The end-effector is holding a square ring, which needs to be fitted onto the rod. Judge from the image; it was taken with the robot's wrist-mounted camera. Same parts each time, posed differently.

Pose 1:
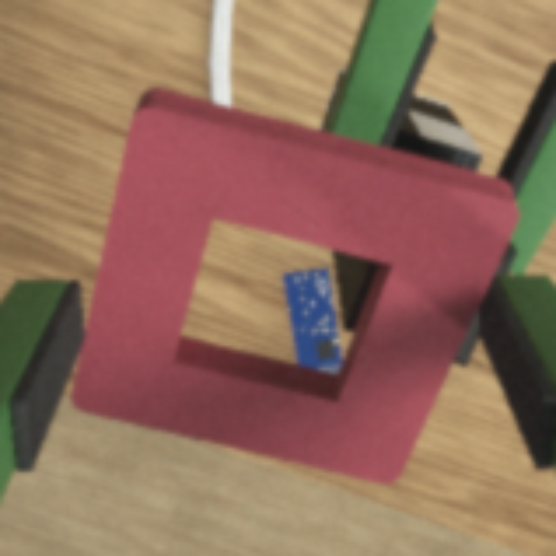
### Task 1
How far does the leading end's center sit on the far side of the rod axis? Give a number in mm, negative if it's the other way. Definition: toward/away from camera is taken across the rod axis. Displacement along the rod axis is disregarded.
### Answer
-9.5
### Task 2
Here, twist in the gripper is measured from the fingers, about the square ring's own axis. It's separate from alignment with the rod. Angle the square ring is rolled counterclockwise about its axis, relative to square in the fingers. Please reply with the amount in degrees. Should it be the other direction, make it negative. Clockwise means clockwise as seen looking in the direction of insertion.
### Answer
-16
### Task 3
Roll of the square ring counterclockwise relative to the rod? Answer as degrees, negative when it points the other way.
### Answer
+3
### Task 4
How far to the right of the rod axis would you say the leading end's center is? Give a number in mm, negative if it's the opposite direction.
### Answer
-23.6
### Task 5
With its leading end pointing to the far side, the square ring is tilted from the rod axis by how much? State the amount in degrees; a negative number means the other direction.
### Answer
-10

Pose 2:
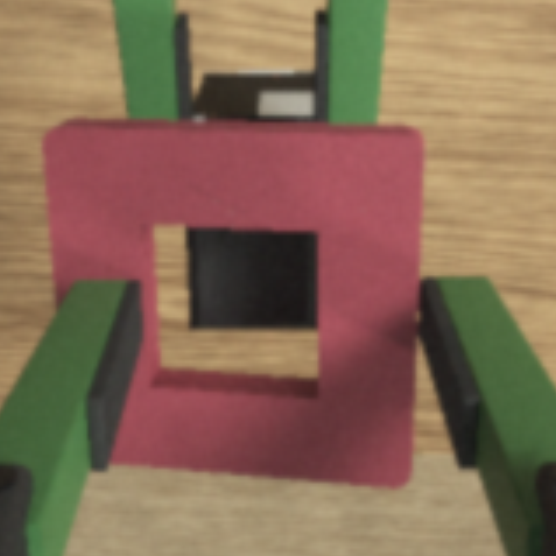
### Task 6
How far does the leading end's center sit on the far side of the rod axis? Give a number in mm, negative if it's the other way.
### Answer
-0.5
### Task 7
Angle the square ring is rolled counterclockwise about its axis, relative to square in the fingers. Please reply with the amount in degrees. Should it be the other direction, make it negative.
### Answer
0
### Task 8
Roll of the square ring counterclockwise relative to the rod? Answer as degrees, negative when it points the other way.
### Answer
0
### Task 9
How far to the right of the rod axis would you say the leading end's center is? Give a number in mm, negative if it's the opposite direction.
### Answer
-1.9
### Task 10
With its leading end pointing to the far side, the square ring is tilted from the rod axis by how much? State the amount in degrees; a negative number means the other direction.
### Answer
+1

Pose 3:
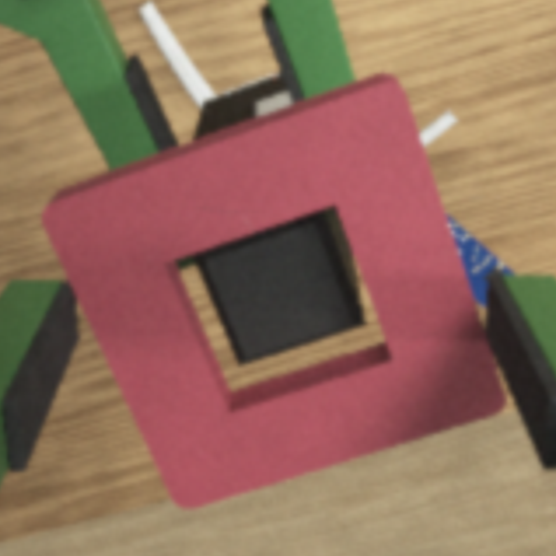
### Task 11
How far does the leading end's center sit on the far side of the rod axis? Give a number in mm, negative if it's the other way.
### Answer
-0.5
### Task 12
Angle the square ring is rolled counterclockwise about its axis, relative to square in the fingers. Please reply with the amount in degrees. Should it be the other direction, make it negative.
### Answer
+20
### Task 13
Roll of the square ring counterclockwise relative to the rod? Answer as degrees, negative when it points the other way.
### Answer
0
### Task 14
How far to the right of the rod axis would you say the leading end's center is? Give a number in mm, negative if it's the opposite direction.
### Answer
+0.1
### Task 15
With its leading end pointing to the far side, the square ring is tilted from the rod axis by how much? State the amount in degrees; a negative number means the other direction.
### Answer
0

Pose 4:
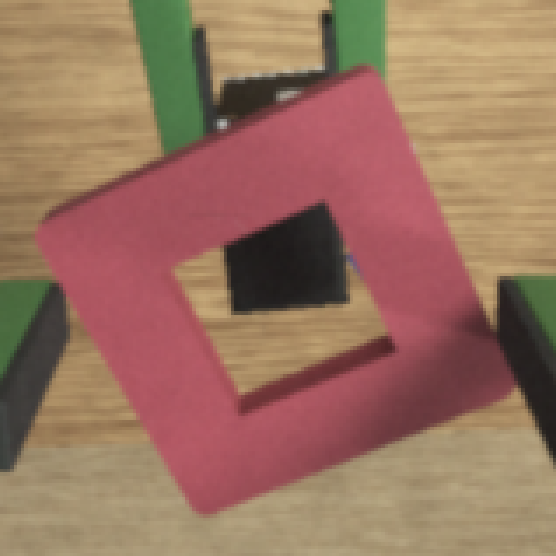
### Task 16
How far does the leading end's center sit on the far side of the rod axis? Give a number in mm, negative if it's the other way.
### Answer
-4.3
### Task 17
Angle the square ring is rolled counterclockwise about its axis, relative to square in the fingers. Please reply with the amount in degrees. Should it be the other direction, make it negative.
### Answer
+25
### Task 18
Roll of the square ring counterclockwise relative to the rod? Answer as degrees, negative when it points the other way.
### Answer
+19
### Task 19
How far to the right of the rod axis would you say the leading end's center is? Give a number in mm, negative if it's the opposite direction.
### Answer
-0.9
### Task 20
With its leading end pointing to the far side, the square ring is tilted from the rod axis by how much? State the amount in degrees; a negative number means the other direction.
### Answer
0

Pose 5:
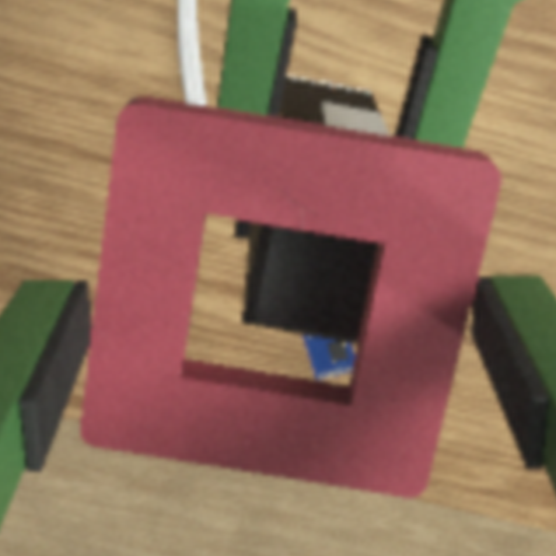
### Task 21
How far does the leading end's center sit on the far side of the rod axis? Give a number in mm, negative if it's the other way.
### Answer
-1.7
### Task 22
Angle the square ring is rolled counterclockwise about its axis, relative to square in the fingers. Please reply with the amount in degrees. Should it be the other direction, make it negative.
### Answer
-10
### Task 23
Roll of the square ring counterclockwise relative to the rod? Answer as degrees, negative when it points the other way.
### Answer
+2
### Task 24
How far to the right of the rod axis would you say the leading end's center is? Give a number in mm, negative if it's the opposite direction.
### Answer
-6.3
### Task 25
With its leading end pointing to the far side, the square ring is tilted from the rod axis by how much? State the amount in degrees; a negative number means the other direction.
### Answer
+1

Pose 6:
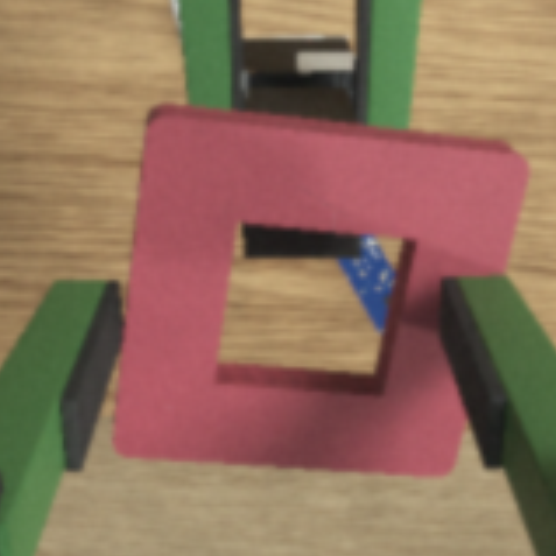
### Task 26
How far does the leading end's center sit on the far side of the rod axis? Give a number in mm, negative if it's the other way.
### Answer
+5.0
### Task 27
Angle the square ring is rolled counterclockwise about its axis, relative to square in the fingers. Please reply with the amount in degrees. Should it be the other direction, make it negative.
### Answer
-9
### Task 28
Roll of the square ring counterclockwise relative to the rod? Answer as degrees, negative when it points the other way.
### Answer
-9
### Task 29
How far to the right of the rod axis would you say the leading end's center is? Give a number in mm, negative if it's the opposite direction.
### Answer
-0.4
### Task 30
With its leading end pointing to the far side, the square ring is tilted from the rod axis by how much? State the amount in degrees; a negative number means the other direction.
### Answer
-3

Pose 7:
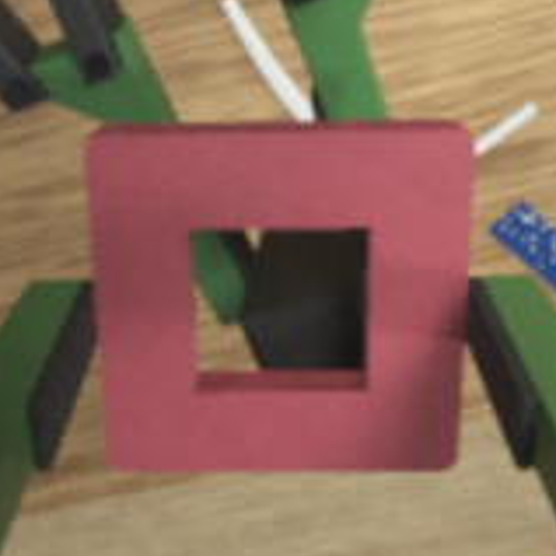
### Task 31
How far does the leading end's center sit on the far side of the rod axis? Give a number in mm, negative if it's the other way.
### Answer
-16.0
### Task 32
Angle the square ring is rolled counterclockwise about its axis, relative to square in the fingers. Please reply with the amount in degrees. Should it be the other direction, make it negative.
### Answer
0
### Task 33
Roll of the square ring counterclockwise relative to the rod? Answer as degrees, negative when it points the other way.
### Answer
-20
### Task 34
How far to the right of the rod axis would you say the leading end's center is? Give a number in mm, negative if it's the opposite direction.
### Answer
-8.2
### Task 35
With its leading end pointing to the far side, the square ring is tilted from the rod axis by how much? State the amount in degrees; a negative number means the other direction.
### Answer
+4

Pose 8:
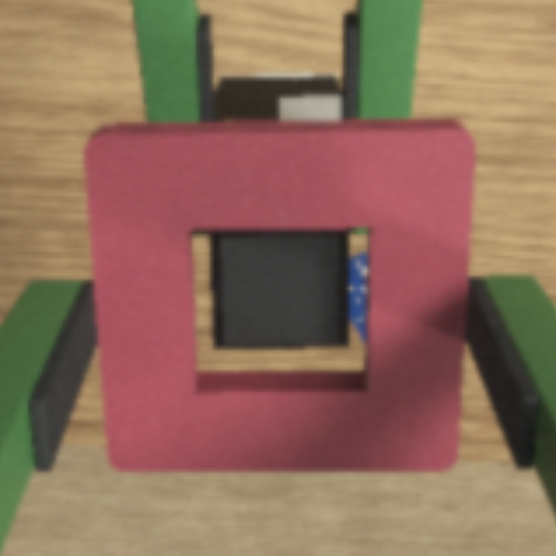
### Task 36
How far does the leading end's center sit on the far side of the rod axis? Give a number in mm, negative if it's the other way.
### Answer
0.0
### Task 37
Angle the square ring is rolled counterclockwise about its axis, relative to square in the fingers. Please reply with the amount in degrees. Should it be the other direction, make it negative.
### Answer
0
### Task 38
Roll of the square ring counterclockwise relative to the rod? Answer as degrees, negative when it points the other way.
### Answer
0
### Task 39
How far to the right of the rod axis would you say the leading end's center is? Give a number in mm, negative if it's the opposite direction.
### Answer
0.0
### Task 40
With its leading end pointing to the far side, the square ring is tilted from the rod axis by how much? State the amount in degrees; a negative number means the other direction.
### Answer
0
